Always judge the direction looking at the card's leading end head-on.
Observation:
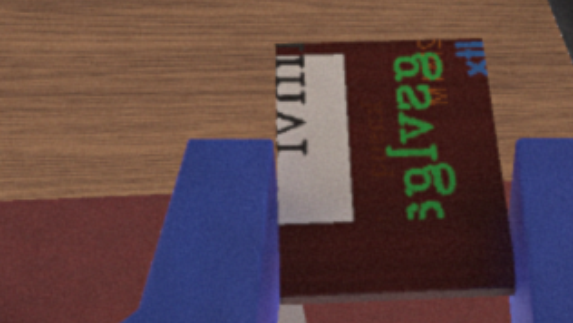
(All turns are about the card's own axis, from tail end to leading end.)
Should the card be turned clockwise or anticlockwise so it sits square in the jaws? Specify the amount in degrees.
clockwise, 3 deg
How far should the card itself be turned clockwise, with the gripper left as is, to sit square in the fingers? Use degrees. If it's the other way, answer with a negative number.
+3
